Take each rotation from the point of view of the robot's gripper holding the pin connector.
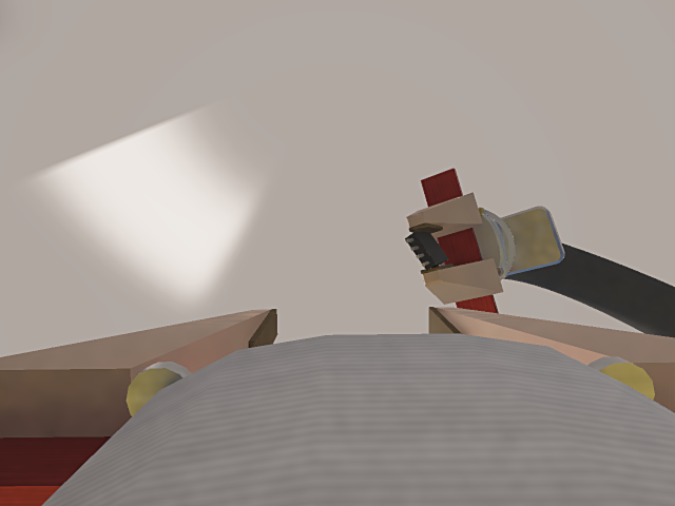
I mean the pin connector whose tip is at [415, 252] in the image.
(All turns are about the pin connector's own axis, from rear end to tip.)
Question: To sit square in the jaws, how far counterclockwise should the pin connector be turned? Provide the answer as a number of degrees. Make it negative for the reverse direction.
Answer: +18
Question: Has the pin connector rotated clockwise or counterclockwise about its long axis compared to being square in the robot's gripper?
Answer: Clockwise
